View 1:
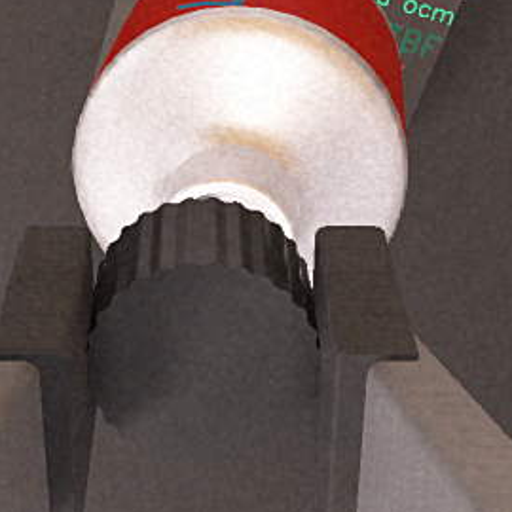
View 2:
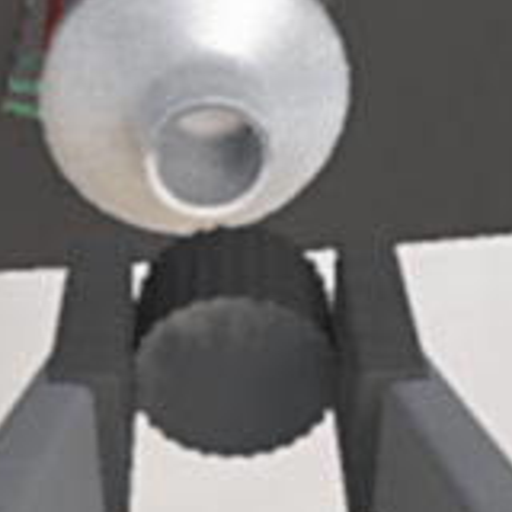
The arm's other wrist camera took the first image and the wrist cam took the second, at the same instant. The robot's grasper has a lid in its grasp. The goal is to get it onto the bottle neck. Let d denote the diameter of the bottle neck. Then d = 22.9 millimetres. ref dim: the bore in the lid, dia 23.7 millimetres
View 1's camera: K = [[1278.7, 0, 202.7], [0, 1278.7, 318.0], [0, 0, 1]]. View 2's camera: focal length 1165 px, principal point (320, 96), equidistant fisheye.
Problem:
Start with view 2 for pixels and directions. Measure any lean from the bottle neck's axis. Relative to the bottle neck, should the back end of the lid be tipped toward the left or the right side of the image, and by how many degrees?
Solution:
Toward the right side, 6 degrees
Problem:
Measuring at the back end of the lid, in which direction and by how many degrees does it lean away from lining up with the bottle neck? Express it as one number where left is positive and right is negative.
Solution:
+6°
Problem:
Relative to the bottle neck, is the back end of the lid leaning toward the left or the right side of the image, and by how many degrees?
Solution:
Toward the left side, 6 degrees
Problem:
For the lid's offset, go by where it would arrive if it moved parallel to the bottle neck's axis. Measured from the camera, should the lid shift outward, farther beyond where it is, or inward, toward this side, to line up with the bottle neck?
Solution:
Inward
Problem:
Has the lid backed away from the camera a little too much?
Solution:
Yes
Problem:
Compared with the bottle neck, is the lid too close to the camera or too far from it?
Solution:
Too far
